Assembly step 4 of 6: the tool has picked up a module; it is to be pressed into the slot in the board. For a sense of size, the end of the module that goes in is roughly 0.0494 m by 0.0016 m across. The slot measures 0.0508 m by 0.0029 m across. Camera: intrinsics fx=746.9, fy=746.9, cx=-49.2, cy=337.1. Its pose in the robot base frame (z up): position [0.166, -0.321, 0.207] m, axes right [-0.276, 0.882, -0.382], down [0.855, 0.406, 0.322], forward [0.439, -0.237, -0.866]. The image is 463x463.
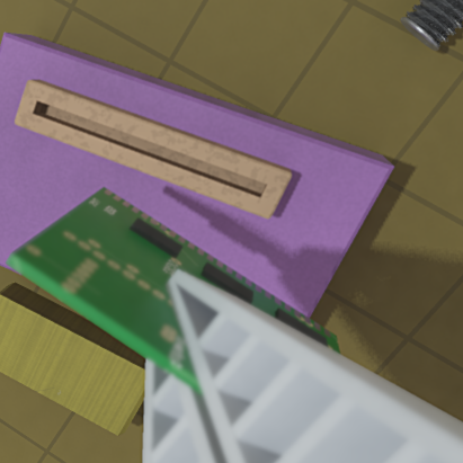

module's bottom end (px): (214, 262)
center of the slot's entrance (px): (144, 147)
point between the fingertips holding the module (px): (192, 303)
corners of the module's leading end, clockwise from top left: (106, 187), (333, 333), (327, 340), (101, 195)
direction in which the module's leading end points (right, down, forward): [0.38, -0.32, 0.87]
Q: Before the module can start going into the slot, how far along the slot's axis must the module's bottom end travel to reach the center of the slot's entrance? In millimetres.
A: Hard to tell from nearly end-on: about 15 to 32 mm. A look from the side would settle it.
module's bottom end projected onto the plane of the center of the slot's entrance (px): (222, 238)
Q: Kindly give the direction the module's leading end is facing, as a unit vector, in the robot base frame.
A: [0.00, 0.00, -1.00]
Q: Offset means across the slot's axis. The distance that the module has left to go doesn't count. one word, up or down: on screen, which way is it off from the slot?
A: down
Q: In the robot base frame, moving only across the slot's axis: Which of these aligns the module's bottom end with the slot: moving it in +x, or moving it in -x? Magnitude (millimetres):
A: -x, 11.7 mm
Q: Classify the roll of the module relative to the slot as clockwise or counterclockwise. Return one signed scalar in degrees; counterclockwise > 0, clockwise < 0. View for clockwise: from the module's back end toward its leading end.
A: -11
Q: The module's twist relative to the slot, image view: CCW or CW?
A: CW
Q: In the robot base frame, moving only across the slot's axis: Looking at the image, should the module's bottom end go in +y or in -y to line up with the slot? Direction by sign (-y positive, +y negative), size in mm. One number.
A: +22.0
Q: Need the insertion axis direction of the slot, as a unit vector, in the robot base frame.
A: [0.00, 0.00, -1.00]
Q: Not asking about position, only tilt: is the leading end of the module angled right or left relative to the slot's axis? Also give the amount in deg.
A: 0°
